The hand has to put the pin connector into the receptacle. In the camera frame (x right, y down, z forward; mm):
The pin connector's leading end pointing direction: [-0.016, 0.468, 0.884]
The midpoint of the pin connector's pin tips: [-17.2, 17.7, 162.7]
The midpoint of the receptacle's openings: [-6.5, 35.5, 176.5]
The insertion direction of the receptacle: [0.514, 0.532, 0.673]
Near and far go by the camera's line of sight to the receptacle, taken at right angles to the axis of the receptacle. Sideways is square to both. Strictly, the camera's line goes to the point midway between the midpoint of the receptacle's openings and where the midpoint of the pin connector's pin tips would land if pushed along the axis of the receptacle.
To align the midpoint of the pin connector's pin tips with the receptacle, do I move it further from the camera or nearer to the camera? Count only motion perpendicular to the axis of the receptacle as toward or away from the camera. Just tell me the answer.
nearer
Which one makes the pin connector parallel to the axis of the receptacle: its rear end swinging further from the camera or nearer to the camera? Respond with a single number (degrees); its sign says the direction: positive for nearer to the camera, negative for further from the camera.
-31
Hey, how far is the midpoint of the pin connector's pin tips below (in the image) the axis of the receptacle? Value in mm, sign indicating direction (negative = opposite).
-5
